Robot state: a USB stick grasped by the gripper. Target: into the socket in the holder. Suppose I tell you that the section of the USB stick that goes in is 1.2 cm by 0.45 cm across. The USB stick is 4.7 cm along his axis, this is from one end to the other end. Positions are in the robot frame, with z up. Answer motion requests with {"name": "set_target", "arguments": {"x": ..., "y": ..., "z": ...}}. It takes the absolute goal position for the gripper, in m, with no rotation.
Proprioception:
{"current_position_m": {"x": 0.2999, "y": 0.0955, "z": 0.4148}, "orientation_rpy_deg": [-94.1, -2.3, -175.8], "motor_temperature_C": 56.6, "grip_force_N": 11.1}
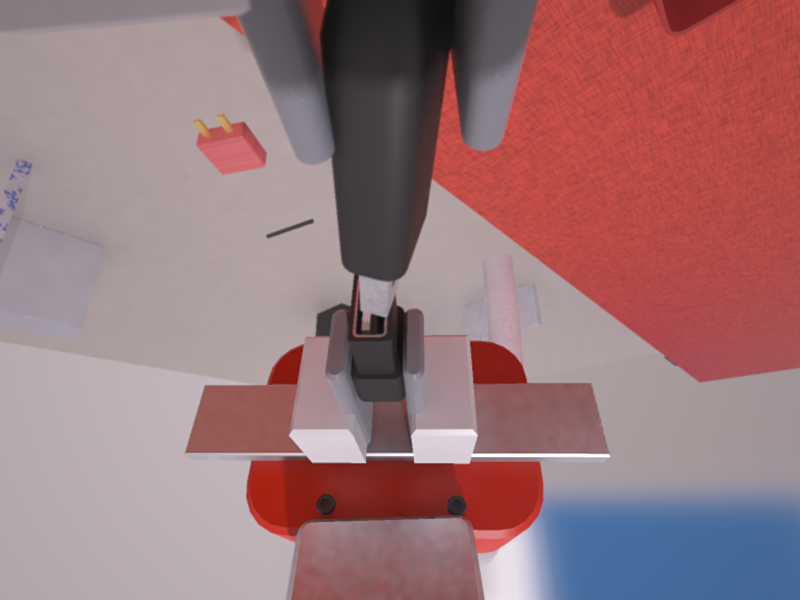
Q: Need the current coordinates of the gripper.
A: {"x": 0.2999, "y": 0.0955, "z": 0.4148}

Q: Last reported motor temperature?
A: 56.6 C

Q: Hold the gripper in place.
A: {"name": "set_target", "arguments": {"x": 0.2999, "y": 0.0955, "z": 0.4148}}
